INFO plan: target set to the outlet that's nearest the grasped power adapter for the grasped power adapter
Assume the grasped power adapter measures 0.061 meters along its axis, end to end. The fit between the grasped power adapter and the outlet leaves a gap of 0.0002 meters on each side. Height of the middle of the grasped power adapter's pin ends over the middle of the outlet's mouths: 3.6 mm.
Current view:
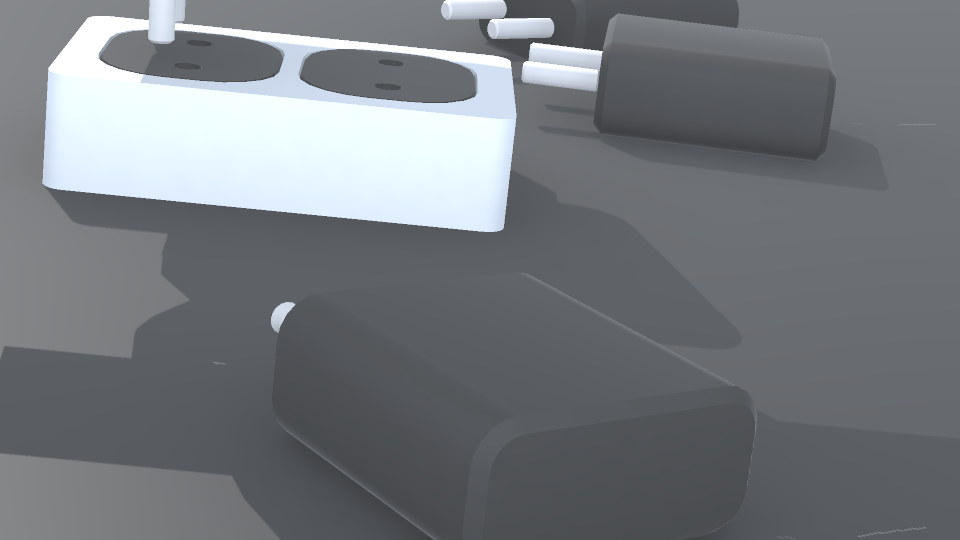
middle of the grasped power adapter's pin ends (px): (166, 31)
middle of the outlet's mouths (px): (193, 54)
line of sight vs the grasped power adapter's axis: 79 deg
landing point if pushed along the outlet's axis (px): (165, 52)
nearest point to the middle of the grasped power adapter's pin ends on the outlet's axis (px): (194, 33)
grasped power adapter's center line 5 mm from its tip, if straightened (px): (168, 2)

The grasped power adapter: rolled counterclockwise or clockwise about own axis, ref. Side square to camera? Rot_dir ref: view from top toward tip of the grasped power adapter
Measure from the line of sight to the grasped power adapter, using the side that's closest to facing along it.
clockwise

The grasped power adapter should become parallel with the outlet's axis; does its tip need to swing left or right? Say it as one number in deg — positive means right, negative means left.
-1

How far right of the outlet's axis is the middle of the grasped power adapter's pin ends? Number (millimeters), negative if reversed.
-4.8

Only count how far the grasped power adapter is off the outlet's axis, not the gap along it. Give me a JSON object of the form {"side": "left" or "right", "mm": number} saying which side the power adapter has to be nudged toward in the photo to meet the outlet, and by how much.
{"side": "right", "mm": 4.8}
